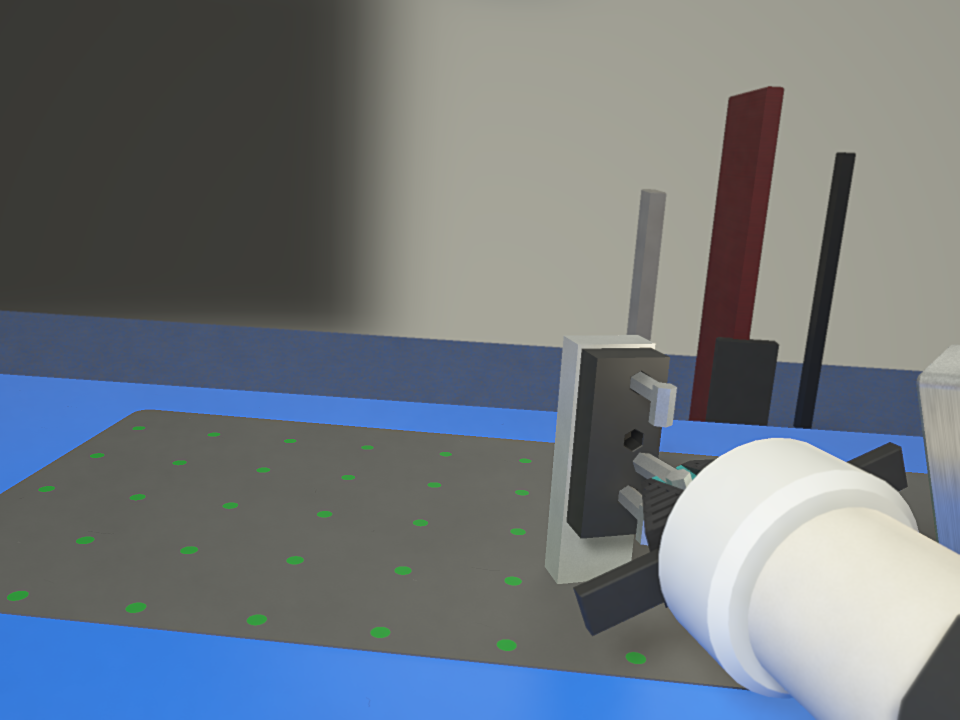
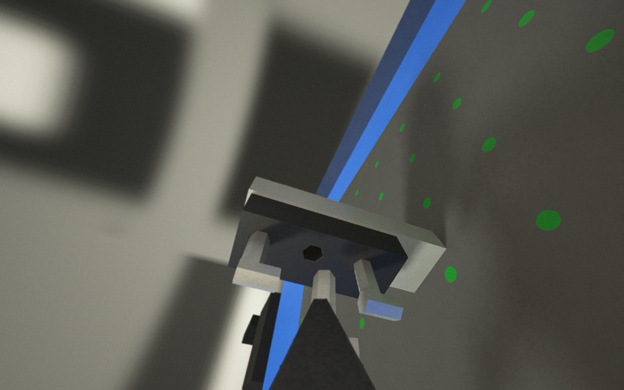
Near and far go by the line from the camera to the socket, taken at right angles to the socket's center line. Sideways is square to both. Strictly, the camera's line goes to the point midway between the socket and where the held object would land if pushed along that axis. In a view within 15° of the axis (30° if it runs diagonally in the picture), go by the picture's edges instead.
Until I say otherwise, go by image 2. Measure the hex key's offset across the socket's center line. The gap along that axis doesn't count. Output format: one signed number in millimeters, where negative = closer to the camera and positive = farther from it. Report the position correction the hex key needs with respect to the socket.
-3.0
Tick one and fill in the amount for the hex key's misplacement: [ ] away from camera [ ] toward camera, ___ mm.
Away from camera, 3.0 mm
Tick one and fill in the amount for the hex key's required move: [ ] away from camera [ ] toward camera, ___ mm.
Toward camera, 3.0 mm
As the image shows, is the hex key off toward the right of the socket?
Yes
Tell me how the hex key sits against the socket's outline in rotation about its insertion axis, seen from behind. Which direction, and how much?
Counterclockwise, 21 degrees
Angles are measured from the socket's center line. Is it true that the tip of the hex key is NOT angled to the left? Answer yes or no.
yes
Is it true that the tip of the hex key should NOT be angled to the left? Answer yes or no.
no
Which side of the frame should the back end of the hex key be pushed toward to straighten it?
Right
